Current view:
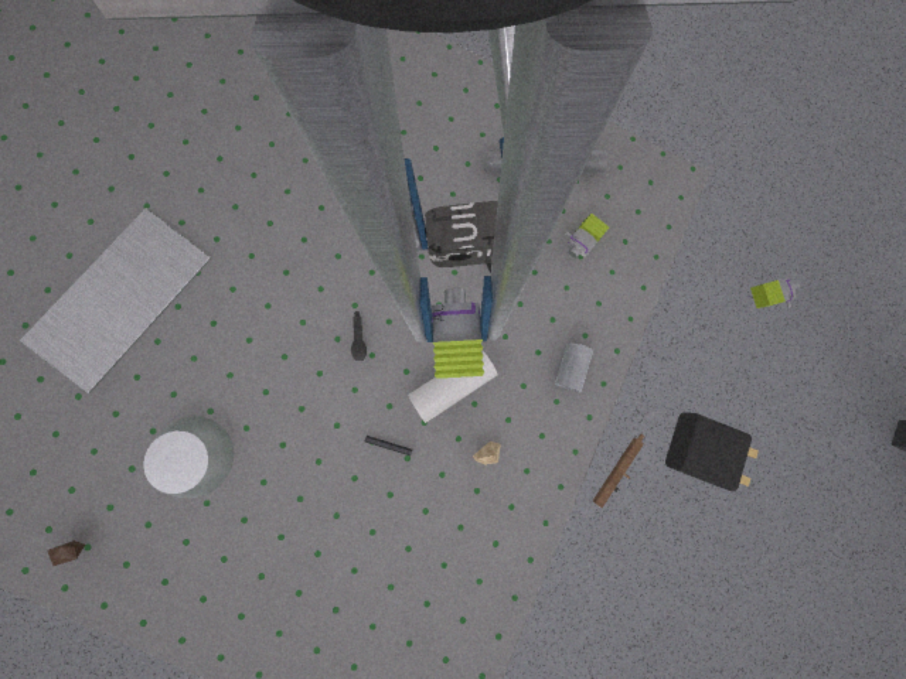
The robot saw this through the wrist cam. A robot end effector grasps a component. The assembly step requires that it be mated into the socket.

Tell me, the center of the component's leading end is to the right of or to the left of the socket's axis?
Left

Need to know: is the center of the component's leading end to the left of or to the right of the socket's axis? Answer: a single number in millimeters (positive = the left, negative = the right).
3.4

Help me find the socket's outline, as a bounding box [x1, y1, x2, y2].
[447, 254, 471, 260]

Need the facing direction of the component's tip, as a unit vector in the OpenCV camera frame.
[-0.06, -1.00, 0.07]

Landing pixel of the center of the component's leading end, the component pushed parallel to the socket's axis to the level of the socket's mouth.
(451, 257)

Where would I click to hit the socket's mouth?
(459, 257)

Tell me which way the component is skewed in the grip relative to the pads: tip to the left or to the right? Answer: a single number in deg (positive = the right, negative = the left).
-2

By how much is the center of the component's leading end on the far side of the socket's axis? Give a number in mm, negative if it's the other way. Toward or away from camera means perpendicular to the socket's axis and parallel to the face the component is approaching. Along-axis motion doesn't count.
-1.4

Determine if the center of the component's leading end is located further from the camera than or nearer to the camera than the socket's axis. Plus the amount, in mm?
Nearer, 1.4 mm

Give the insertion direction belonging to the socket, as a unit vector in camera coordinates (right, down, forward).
[-0.10, -0.99, 0.08]

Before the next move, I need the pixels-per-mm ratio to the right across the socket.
2.5

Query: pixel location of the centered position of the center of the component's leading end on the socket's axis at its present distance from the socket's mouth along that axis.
(463, 289)

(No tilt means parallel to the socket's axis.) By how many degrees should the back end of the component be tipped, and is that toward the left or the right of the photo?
3°, toward the right.

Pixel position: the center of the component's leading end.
(454, 290)

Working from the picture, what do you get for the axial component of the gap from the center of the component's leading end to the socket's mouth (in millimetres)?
13.0 mm

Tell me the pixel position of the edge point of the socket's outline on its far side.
(460, 260)
